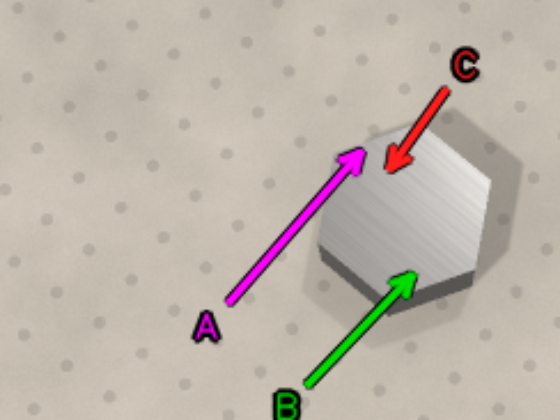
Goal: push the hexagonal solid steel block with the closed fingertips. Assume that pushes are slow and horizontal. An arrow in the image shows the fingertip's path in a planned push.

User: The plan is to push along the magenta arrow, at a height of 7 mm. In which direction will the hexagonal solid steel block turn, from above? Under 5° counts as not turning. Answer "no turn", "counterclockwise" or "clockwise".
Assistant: clockwise
